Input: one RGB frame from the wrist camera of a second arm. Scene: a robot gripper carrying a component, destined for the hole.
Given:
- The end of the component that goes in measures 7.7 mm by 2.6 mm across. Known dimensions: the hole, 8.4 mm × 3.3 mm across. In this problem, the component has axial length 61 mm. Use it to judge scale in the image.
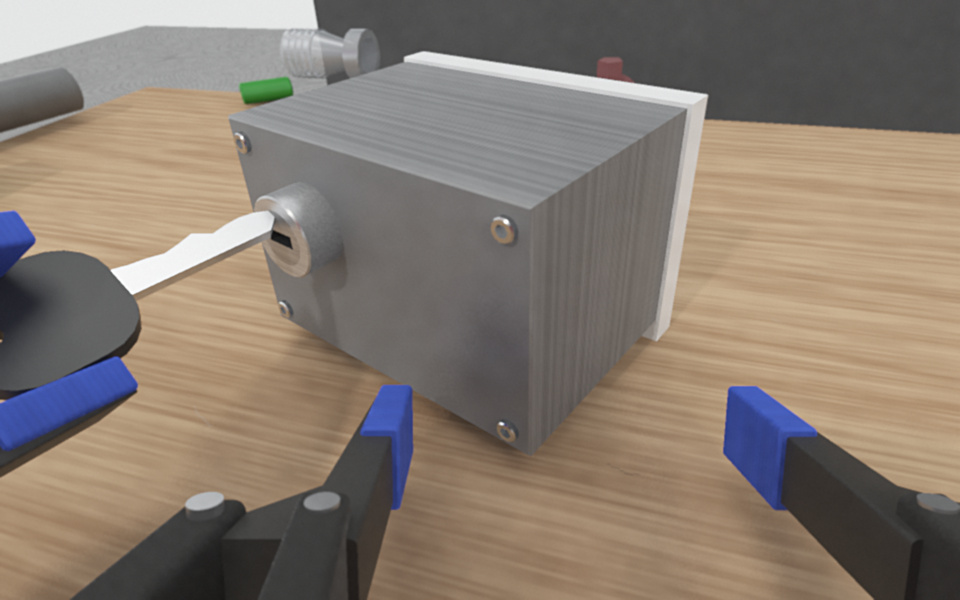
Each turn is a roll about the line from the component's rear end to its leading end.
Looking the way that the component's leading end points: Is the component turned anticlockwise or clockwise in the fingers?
anticlockwise

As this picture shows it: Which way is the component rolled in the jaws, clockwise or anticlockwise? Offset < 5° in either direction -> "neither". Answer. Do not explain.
anticlockwise
